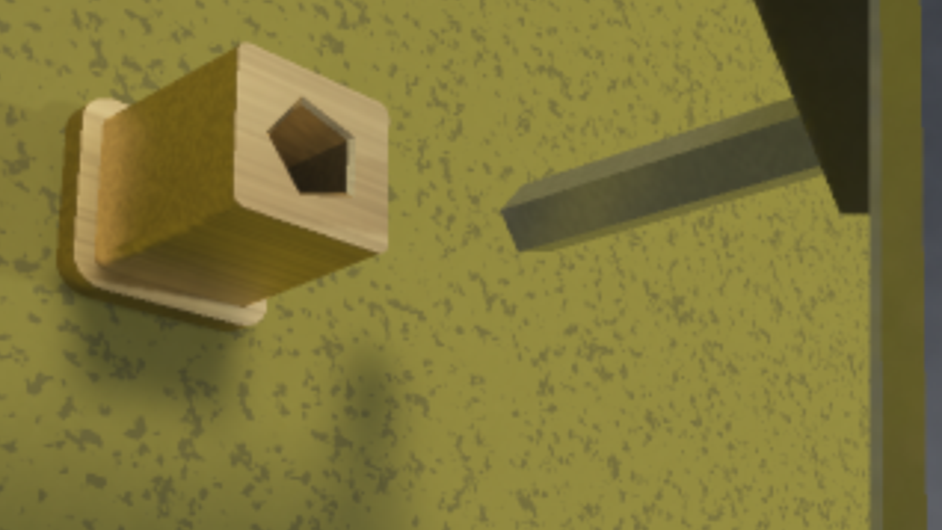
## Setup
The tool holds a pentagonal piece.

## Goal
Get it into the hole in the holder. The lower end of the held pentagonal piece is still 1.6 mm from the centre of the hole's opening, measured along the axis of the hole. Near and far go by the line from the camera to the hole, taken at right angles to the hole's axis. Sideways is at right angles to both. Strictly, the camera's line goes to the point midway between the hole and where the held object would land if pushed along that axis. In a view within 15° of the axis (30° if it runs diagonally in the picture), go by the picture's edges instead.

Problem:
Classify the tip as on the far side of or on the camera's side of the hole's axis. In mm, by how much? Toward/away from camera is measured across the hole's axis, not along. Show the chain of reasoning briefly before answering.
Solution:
Tip at (528, 222), hole at (316, 151)
Gap along the axis ≈ 1.6 mm
Pushed straight in, it lands at (517, 226)
Its miss has a component of 147.3 px away from the camera
Scale that way ≈ 6.53 px/mm
Offset = 147.3 / 6.53 = 22.6 mm
Final answer: Far side, 22.6 mm
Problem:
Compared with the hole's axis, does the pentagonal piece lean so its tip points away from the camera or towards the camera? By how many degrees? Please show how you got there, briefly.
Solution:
If it were straight, the pentagonal piece would be seen about 50° from end-on
It's seen about 45° from end-on
Its rear end leans 50 - 45 = 5° towards the camera, so its tip points away from the camera
Final answer: Away, 5°
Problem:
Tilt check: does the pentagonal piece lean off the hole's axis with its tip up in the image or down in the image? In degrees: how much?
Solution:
Up, 3°
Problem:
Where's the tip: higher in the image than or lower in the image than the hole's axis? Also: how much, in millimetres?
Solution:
Lower, 15.0 mm
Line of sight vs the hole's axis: 44°
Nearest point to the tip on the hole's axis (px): (327, 146)
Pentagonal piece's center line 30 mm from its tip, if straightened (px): (739, 141)
